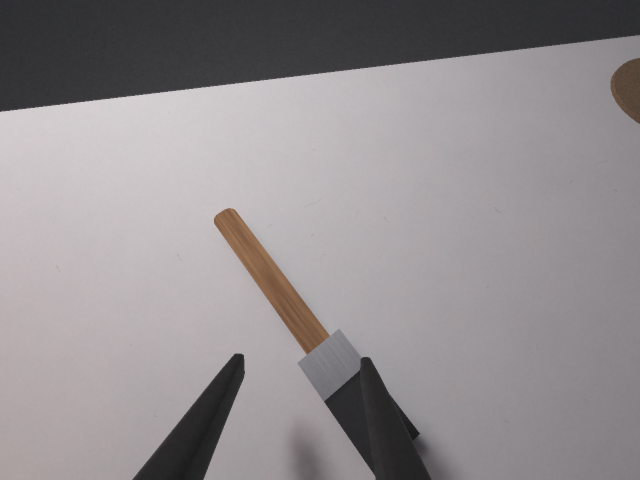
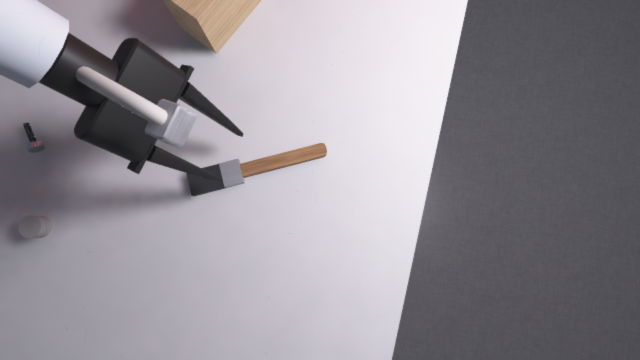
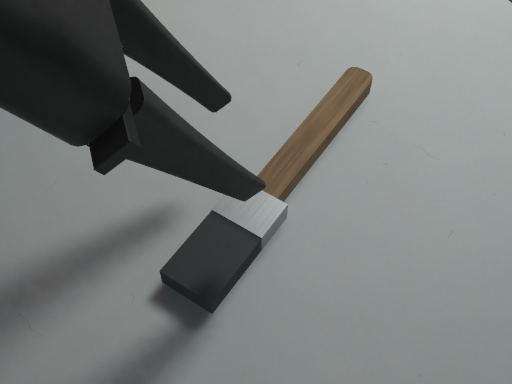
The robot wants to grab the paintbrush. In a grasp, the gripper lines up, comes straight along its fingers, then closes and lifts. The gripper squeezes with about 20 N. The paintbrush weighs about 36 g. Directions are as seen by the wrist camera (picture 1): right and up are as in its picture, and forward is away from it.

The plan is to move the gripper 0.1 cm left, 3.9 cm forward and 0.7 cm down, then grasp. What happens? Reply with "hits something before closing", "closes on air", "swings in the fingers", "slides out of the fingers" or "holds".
hits something before closing

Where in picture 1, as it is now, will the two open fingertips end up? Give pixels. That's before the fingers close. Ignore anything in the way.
(258, 350) and (349, 353)
